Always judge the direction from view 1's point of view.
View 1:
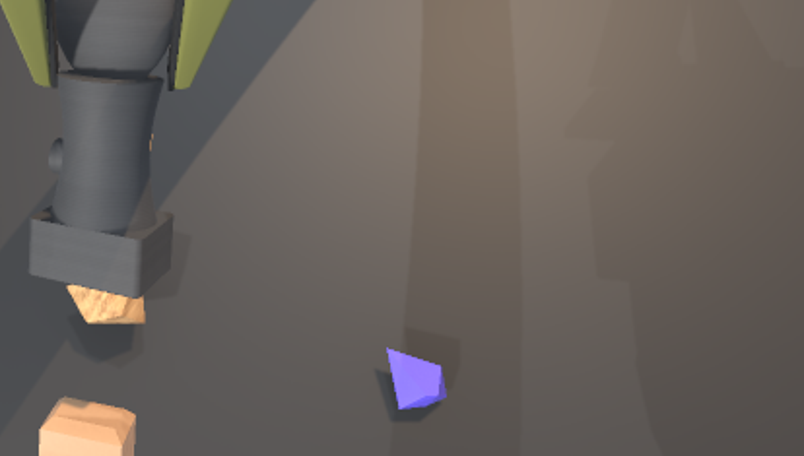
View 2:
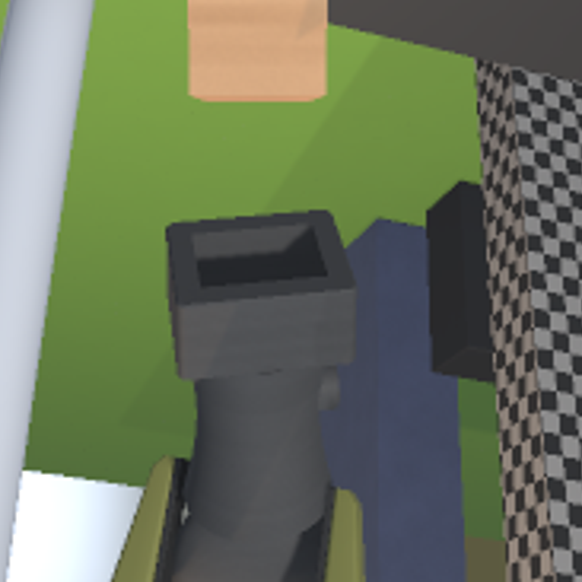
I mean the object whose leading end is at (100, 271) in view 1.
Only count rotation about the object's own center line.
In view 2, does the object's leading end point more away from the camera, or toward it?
toward
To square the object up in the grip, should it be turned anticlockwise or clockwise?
anticlockwise
